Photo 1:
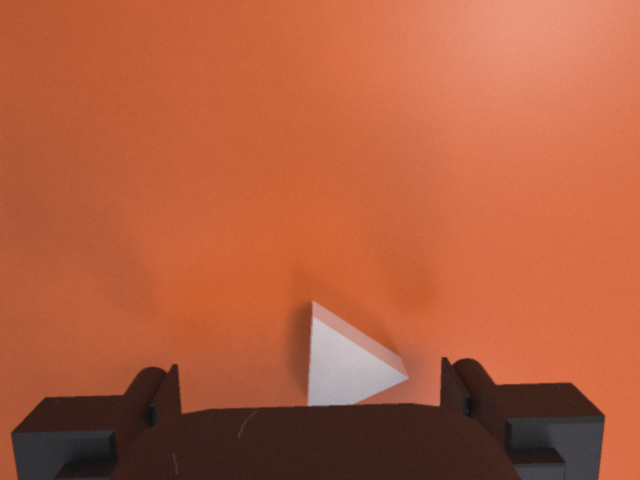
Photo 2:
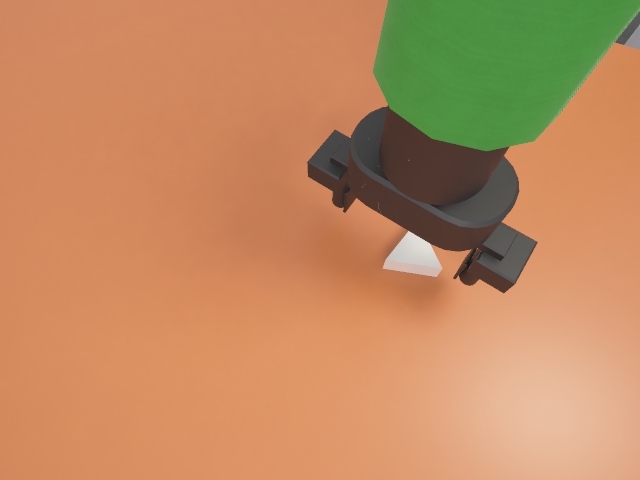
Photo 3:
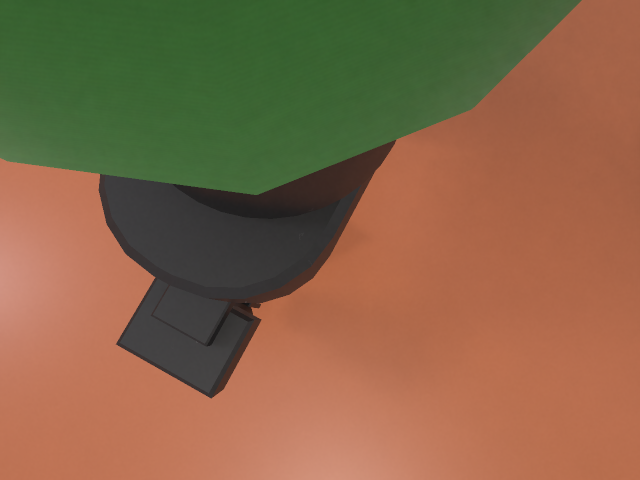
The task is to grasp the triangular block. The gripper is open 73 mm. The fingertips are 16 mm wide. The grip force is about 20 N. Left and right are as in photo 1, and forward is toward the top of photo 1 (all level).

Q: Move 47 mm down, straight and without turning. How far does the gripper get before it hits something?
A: About 22 mm

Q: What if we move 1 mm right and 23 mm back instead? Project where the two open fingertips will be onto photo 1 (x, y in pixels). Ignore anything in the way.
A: (189, 463) and (440, 455)
